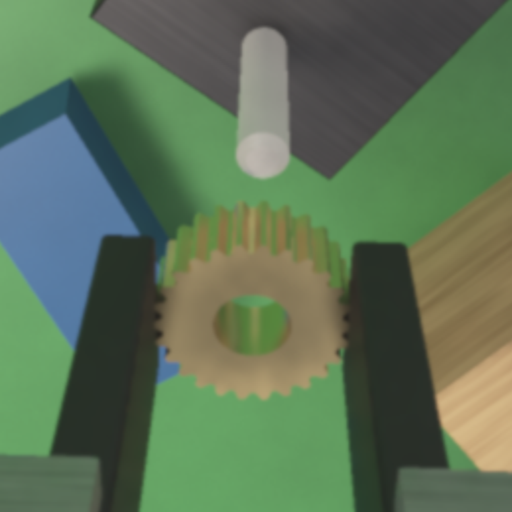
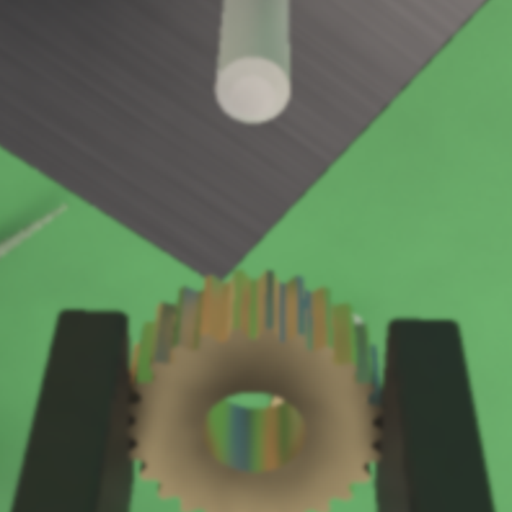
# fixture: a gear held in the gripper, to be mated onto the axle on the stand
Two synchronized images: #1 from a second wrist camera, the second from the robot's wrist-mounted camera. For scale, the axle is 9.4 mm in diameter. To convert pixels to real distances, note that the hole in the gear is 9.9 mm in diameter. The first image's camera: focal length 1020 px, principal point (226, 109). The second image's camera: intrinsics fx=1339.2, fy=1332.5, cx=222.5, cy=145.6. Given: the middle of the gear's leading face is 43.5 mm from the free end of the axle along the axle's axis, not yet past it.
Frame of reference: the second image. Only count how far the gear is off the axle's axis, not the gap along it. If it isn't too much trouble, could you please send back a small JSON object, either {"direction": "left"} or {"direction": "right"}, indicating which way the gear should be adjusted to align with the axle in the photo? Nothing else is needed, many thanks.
{"direction": "left"}
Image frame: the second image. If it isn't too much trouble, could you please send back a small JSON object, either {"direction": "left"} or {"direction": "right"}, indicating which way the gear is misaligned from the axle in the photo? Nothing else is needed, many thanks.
{"direction": "right"}
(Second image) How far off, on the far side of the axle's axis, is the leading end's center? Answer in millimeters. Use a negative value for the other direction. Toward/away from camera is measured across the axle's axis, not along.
9.0
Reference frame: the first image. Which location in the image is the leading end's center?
(253, 278)
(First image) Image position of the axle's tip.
(262, 161)
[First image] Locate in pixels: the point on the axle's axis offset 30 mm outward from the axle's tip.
(261, 268)
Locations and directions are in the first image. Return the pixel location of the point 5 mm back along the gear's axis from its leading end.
(252, 302)
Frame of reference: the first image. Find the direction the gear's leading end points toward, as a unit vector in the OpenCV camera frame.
[0.04, -0.49, 0.87]
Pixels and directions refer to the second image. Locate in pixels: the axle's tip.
(252, 96)
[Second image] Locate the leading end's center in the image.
(255, 370)
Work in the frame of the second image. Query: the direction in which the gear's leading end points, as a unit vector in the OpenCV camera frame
[0.04, -0.49, 0.87]
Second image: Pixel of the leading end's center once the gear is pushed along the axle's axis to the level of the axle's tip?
(260, 158)
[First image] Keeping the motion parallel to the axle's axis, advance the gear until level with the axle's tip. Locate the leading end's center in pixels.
(256, 116)
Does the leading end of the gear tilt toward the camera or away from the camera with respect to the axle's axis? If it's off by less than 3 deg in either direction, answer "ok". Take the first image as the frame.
ok
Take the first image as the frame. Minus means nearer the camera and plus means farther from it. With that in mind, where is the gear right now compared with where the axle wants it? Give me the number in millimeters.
-9.0 mm
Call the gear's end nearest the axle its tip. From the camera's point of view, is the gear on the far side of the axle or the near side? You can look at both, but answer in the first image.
The near side
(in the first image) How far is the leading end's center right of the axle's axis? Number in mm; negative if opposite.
-1.2
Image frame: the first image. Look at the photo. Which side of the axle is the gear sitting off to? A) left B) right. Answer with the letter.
A
